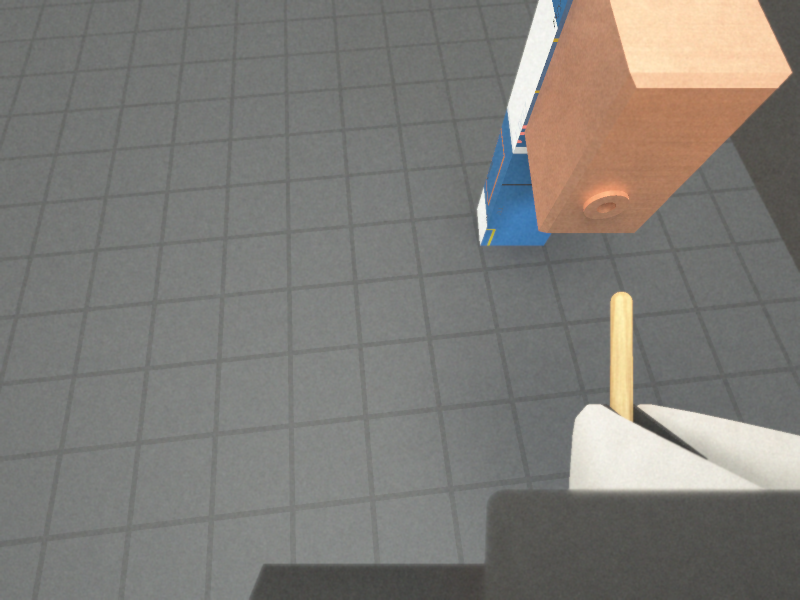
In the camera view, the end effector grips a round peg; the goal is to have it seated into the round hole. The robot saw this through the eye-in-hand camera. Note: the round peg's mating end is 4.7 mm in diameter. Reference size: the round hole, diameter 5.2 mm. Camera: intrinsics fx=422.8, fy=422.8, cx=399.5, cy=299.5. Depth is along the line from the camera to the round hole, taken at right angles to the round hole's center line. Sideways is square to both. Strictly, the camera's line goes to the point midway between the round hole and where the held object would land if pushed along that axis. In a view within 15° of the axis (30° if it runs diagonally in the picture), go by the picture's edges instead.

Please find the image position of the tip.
(621, 292)
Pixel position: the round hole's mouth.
(606, 207)
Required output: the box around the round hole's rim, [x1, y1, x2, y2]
[596, 202, 616, 212]
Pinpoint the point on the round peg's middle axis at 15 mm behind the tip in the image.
(621, 354)
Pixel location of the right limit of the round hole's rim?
(616, 205)
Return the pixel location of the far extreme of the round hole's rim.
(607, 212)
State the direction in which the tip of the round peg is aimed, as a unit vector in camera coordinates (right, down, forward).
[0.11, -0.97, 0.20]
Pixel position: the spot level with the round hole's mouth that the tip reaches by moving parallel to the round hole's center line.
(599, 187)
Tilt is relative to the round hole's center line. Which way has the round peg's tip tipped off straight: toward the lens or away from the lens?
Toward the lens, by 6°.
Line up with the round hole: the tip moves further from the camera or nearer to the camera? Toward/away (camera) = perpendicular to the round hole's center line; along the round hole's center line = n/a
Further
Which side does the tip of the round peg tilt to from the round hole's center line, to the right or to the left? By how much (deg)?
10 degrees right
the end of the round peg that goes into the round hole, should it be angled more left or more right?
left
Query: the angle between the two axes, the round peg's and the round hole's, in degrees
12
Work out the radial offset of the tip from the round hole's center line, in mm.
11.3
